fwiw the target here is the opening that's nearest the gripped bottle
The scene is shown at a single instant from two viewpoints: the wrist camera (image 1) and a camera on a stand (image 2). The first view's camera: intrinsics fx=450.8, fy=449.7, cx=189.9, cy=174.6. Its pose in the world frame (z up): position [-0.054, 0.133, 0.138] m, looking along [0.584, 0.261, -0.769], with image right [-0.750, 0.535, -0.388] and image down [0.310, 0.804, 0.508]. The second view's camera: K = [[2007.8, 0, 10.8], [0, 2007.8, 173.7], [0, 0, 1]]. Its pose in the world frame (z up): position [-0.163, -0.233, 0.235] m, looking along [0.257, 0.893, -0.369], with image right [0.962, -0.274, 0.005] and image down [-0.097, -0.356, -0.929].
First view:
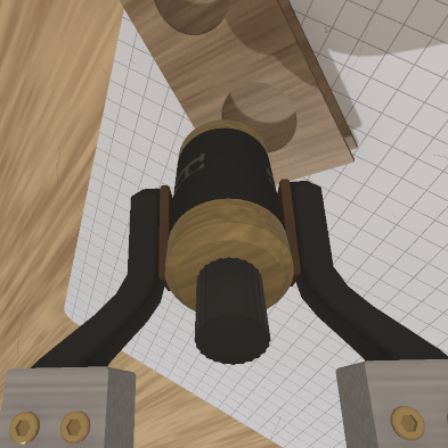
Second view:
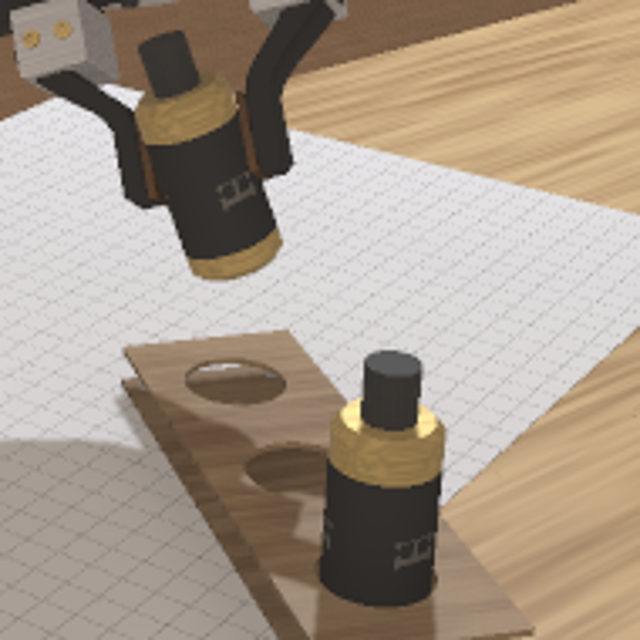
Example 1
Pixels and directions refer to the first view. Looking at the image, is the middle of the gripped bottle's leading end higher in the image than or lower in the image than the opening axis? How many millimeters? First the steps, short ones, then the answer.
Leading end at (222, 156), opening at (258, 118)
Gap along the axis ≈ 33.0 mm
Pushed straight in, it lands at (257, 106)
Its miss has a component of 12.4 px up in the image
Scale that way ≈ 2.9 px/mm
Offset = 12.4 / 2.9 = 4.3 mm
Final answer: Higher, 4.3 mm
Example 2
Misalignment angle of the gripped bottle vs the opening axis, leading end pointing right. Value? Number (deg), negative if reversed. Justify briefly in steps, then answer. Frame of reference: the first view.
Leading end at (222, 156)
50 mm back along its center line: (230, 306)
If it were straight, that would be at (124, 296)
The difference has a component of 103.2 px right
At about 5.82 px/mm, that's 103.2 / 5.82 = 17.7 mm
Its rear end leans asin(17.7 / 50) = 21° that way, so its leading end points left
Final answer: -21
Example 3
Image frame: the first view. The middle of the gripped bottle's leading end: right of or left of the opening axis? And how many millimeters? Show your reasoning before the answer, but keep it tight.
Leading end at (222, 156), opening at (258, 118)
Gap along the axis ≈ 33.0 mm
Pushed straight in, it lands at (257, 106)
Its miss has a component of 1.3 px left
Scale that way ≈ 3.14 px/mm
Offset = 1.3 / 3.14 = 0.4 mm
Final answer: Left, 0.4 mm
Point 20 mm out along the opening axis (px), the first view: (238, 148)
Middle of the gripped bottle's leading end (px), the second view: (239, 263)
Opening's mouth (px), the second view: (235, 381)
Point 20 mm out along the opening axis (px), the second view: (239, 306)
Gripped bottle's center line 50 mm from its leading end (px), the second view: (170, 67)
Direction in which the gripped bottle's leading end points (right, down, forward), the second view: [0.34, 0.90, 0.27]
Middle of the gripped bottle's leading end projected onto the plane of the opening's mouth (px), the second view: (232, 389)
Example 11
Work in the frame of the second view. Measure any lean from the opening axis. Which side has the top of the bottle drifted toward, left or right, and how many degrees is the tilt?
Left, 21°
